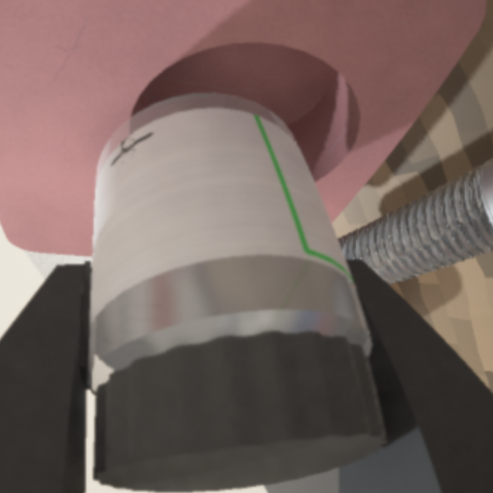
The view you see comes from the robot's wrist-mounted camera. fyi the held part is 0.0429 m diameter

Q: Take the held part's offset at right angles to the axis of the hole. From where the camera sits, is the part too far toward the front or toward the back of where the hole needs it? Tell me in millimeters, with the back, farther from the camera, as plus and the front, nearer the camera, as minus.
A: +5.2 mm

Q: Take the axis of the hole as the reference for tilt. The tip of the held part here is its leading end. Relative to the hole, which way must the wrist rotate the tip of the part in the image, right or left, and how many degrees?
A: Right, 7 degrees

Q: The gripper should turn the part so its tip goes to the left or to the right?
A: So the tip goes to the right.

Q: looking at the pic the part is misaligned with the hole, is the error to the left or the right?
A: to the left

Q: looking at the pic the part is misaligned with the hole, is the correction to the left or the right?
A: to the right

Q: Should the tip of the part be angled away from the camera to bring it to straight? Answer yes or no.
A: no
